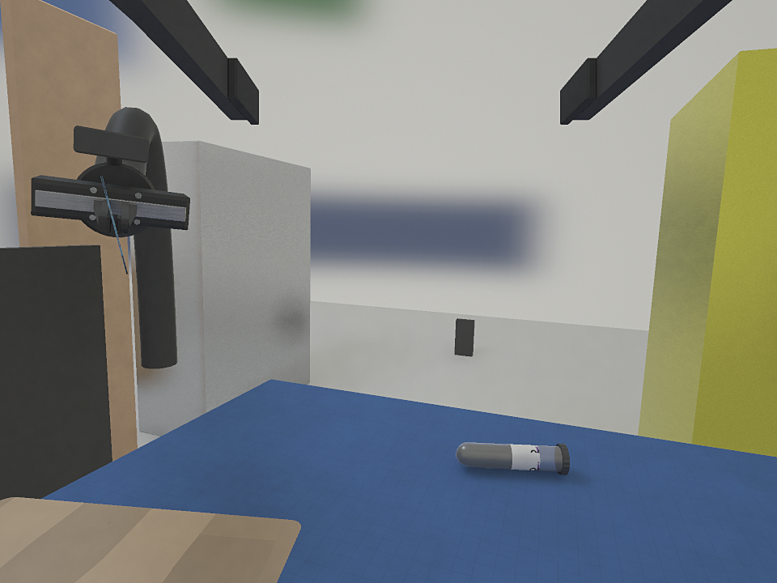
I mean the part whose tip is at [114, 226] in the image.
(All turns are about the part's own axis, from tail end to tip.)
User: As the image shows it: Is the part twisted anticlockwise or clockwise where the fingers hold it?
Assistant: Anticlockwise
